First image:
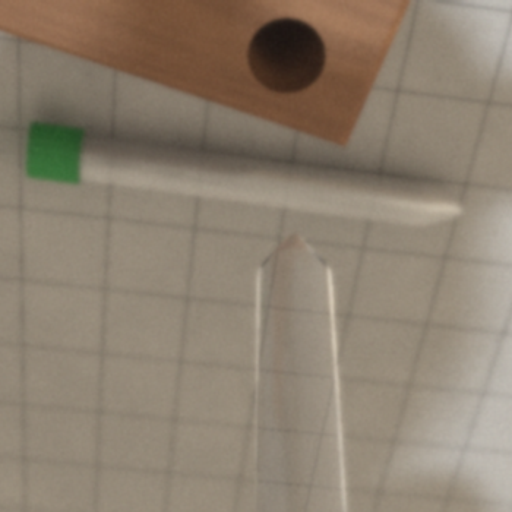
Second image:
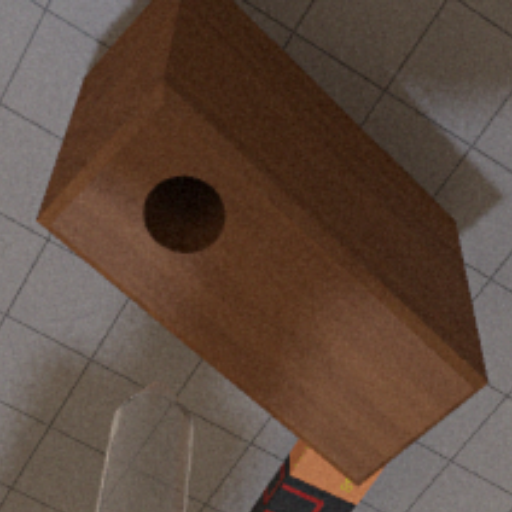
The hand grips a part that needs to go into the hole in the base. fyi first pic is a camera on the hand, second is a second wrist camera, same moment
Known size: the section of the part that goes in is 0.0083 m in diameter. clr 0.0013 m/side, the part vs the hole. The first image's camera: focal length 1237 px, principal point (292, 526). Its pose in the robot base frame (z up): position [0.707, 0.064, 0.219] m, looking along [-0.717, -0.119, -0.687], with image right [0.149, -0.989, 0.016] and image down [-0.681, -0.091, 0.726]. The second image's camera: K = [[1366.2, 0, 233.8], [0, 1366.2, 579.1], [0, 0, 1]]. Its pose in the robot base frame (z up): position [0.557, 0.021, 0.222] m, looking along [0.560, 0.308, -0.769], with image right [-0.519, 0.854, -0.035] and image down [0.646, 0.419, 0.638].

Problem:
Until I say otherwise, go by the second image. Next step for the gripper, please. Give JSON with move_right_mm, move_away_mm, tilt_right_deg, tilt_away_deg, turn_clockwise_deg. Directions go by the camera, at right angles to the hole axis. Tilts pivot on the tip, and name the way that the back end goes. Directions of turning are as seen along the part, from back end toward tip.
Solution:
{"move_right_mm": 0.0, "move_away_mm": 0.7, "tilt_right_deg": 0, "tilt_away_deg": 0, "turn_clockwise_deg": 0}
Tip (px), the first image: (293, 241)
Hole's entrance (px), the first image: (286, 56)
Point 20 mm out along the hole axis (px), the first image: (288, 129)
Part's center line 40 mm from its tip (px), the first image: (300, 490)
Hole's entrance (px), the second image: (184, 215)
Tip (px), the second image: (159, 389)
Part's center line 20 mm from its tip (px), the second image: (142, 502)
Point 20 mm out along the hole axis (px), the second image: (173, 287)
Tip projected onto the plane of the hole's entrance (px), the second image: (185, 210)
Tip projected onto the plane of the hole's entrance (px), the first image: (287, 61)
